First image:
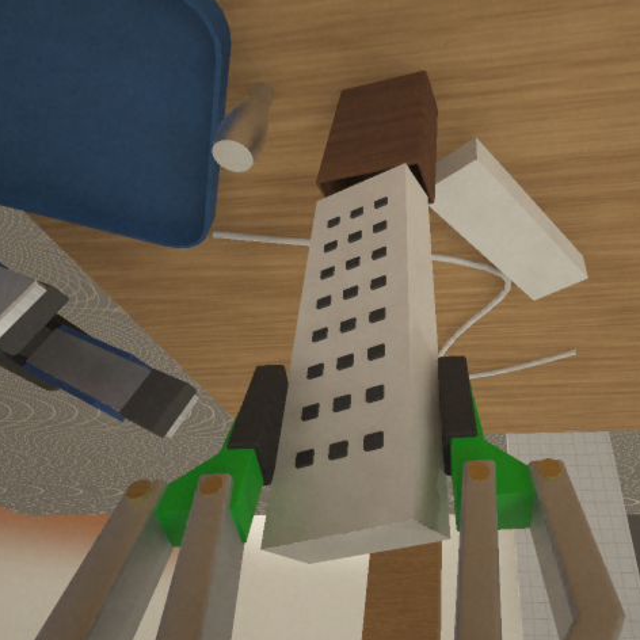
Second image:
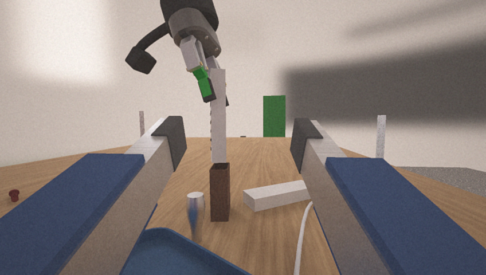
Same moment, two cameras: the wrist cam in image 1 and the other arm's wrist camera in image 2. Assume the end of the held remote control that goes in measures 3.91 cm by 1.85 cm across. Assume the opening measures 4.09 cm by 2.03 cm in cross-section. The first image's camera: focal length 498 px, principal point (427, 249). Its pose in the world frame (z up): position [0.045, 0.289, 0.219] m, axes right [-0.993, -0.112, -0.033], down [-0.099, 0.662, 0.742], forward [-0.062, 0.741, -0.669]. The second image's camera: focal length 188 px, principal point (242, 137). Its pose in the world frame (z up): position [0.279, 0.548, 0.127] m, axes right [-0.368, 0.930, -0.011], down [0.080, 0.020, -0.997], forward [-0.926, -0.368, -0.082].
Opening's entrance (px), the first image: (376, 192)
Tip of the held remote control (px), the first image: (372, 199)
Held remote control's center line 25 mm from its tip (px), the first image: (370, 245)
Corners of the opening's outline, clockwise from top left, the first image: (319, 183), (417, 163), (431, 201), (339, 218)
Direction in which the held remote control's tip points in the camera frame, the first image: [-0.04, -0.73, 0.68]
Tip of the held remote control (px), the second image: (218, 160)
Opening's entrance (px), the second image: (220, 165)
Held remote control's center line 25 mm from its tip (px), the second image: (218, 142)
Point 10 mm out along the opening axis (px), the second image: (220, 158)
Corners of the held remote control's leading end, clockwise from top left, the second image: (211, 159), (223, 159), (226, 162), (211, 163)
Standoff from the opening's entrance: 6.7 mm
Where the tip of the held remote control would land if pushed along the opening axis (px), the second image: (218, 165)
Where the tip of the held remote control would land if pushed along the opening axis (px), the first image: (374, 187)
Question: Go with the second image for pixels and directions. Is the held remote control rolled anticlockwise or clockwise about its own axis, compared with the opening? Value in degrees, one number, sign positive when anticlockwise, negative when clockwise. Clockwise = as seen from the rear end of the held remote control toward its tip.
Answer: 11
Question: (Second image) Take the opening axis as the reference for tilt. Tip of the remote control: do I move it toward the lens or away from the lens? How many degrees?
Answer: Away from the lens, 4°
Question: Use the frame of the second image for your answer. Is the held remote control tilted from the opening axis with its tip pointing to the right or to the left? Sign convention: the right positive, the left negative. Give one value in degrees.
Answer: -1
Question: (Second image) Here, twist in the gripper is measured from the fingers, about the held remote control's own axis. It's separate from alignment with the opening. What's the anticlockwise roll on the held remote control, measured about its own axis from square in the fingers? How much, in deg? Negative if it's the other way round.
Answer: 25
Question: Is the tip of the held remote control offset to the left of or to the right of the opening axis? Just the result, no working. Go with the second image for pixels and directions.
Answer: Left
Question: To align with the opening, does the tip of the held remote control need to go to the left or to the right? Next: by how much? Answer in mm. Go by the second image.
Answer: Right, 2.7 mm
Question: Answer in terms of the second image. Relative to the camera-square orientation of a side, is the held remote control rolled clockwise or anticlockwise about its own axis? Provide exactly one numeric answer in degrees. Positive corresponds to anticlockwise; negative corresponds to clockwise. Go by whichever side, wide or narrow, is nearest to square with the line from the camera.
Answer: 4
